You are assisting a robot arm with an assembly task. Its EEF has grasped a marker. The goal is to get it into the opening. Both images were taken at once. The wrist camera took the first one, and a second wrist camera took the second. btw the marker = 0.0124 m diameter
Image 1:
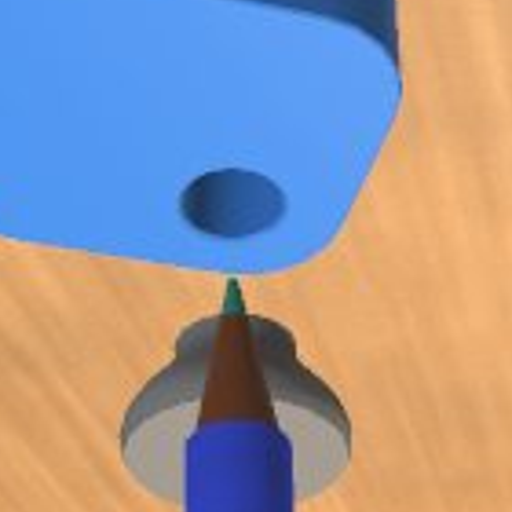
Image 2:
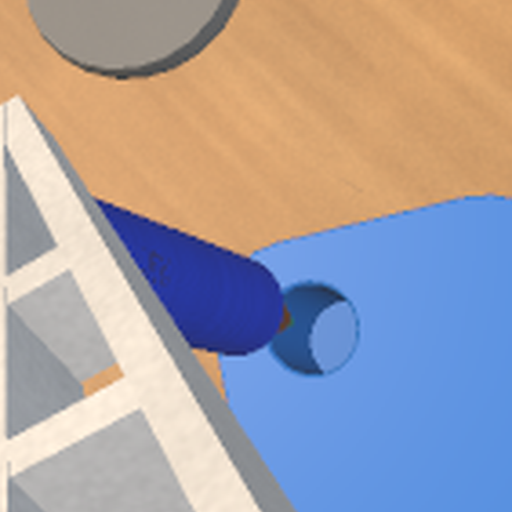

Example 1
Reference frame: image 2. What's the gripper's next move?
It's lined up and straight, so guide it straight in.
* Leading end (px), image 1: [232, 281]
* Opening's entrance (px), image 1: [232, 207]
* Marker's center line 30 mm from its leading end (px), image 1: [239, 498]
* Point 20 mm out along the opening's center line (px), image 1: [232, 340]
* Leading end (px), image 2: [289, 322]
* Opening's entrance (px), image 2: [310, 328]
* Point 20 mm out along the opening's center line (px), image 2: [272, 316]
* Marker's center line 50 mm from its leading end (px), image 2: [156, 282]
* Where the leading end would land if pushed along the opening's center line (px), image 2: [310, 328]
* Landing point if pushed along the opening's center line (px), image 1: [232, 207]
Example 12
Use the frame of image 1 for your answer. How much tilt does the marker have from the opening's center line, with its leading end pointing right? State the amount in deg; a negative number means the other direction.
-1
